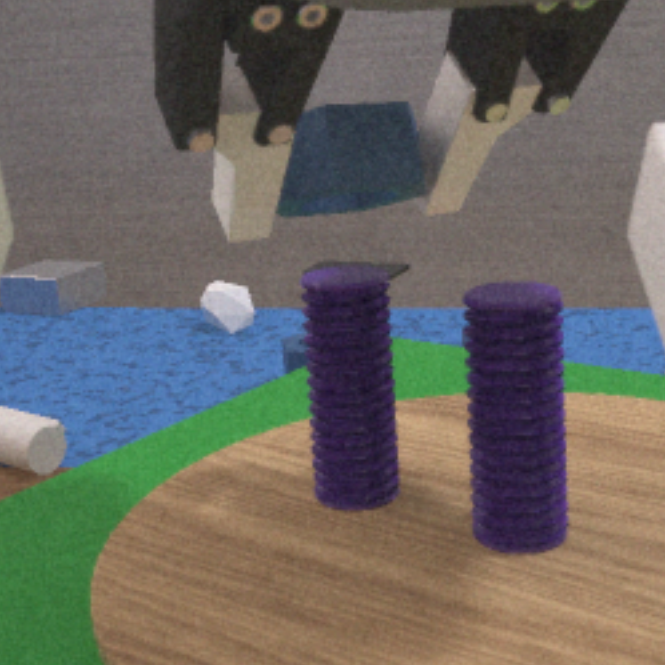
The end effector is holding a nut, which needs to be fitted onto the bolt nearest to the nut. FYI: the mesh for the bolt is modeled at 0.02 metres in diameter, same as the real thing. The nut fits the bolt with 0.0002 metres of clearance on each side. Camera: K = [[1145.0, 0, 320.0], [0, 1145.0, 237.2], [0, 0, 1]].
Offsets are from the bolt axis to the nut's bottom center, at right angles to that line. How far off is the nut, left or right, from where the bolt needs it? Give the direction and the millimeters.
2 mm right

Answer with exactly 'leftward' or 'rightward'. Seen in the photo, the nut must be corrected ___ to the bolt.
leftward

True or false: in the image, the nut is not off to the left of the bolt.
True

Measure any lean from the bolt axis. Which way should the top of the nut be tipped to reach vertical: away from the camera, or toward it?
toward

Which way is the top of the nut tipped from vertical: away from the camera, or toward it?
away

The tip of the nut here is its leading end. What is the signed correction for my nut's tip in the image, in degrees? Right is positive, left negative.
-4.4°
